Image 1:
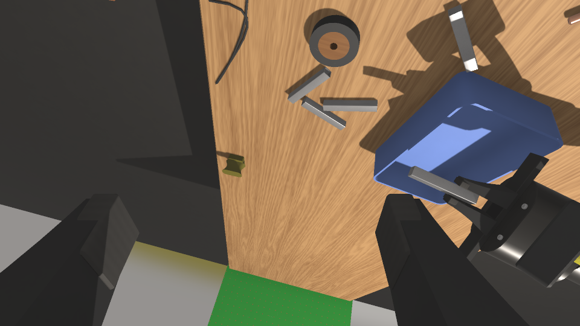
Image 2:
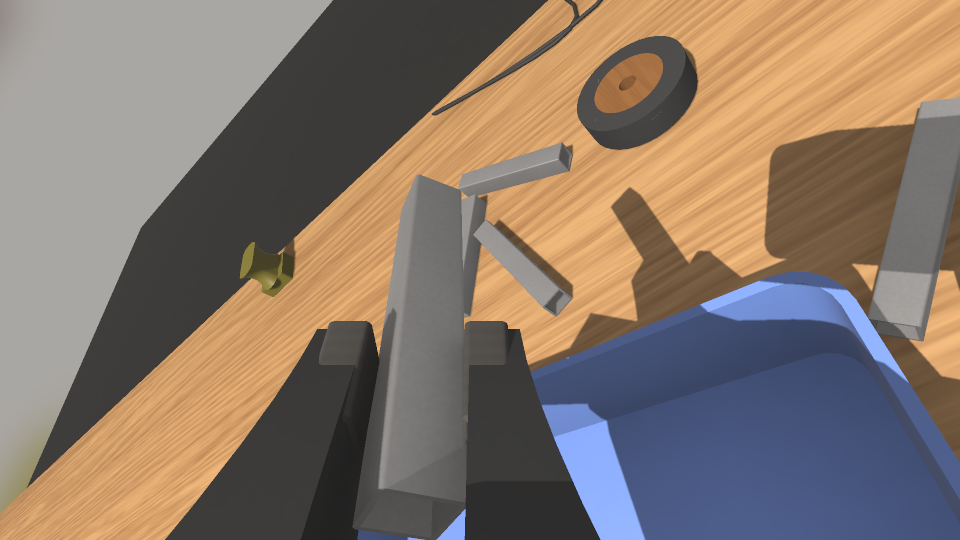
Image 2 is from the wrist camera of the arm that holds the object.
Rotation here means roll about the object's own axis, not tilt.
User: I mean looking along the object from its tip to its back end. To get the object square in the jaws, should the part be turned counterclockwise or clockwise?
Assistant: Clockwise
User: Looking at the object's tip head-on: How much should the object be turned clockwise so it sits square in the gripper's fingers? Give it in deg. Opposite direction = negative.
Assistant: 25
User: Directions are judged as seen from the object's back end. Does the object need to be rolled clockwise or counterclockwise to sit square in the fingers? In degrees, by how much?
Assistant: Counterclockwise, 25°
